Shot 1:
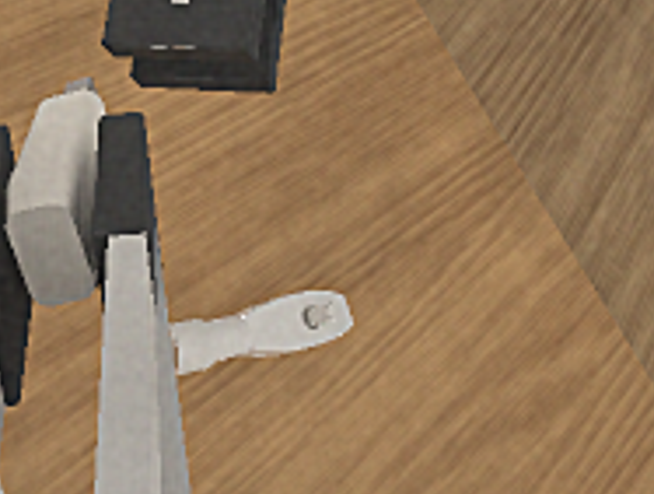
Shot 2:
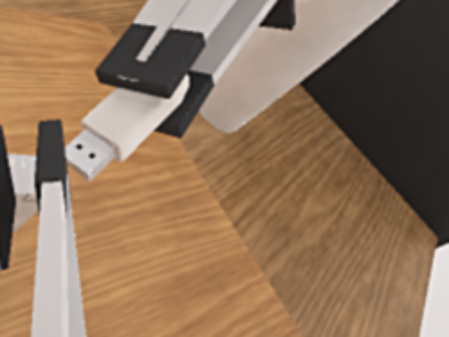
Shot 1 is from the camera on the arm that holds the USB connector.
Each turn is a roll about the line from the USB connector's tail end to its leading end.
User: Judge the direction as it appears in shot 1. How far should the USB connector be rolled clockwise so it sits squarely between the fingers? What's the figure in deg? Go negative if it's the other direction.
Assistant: 11
